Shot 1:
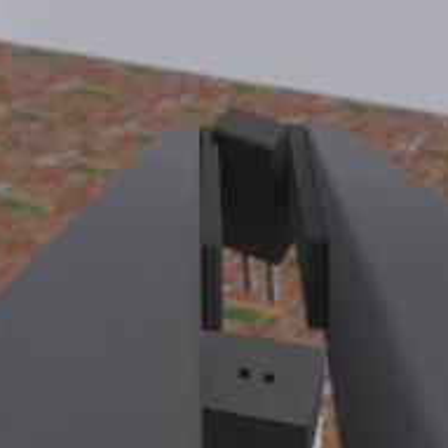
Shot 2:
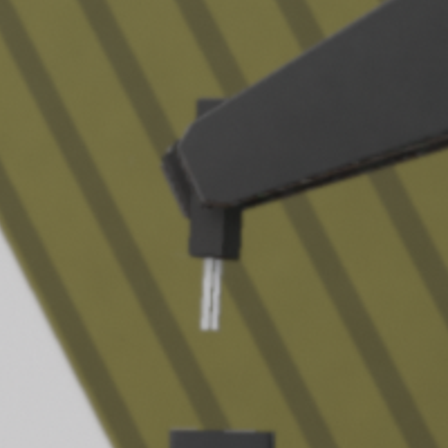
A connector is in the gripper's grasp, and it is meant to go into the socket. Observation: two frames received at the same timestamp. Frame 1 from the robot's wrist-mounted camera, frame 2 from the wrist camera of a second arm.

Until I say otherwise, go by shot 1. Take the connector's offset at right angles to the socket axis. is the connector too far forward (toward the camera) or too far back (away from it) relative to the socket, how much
too far back, 1.5 mm
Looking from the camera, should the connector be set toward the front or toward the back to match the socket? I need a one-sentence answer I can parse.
It should be set toward the front.
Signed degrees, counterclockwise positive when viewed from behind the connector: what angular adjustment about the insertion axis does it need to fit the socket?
+15
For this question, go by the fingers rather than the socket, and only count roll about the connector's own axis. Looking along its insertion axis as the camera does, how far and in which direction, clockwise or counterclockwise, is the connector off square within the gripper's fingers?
It's 28° clockwise off square in the fingers.
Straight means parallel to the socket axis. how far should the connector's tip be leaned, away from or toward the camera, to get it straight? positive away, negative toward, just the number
-2°
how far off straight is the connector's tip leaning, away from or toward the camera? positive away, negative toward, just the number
+2°
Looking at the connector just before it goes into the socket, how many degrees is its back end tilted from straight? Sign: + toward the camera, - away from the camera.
+2°
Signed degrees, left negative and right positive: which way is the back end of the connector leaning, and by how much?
-3°
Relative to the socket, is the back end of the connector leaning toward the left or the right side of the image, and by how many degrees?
Toward the left side, 3 degrees
